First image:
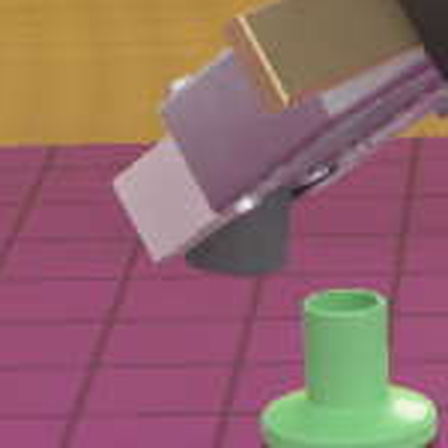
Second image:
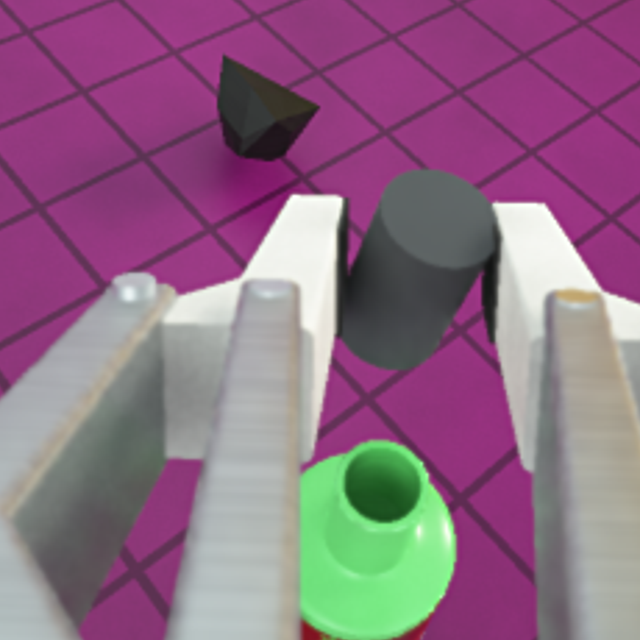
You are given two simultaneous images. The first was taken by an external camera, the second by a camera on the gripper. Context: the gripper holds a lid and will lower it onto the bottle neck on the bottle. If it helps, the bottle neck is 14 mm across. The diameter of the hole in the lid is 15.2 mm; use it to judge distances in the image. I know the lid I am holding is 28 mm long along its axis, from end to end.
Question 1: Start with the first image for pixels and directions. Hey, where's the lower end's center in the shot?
(235, 263)
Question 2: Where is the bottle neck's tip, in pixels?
(343, 301)
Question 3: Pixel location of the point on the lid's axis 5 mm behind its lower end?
(237, 235)
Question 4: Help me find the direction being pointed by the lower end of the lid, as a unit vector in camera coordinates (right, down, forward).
[-0.05, 0.98, 0.18]
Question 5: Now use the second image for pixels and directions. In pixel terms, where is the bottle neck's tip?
(382, 484)
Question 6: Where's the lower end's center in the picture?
(387, 322)
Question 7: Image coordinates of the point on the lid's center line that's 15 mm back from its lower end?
(413, 270)
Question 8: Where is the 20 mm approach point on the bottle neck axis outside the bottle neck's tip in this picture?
(403, 417)
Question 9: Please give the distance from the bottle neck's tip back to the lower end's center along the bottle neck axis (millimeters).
1.3
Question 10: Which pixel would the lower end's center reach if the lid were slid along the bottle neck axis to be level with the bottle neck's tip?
(385, 327)
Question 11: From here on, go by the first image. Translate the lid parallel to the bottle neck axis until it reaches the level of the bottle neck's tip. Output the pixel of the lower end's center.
(236, 270)
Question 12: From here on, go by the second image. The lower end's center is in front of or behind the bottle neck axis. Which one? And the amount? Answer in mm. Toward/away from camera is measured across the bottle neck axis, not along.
26.4 mm behind
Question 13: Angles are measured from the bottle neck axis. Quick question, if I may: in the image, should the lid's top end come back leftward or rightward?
It should come back 7° leftward.
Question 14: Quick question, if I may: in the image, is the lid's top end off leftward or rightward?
It is off 7° rightward.
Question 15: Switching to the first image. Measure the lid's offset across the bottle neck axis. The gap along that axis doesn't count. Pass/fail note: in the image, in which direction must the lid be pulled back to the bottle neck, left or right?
Right
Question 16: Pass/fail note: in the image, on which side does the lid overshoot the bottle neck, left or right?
Left
